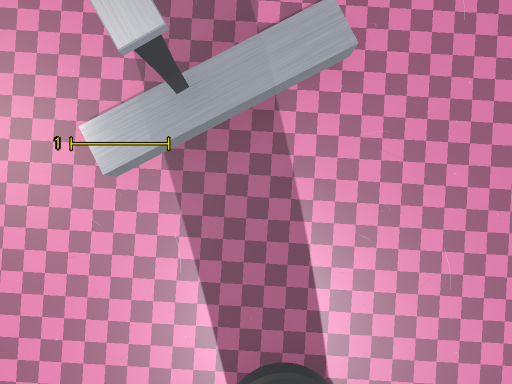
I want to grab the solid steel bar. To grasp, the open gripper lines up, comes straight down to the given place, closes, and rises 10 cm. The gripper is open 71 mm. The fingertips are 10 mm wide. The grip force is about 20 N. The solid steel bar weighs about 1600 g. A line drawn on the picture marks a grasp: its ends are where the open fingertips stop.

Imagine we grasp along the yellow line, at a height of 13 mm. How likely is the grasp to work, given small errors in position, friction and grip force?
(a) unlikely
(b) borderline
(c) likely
a
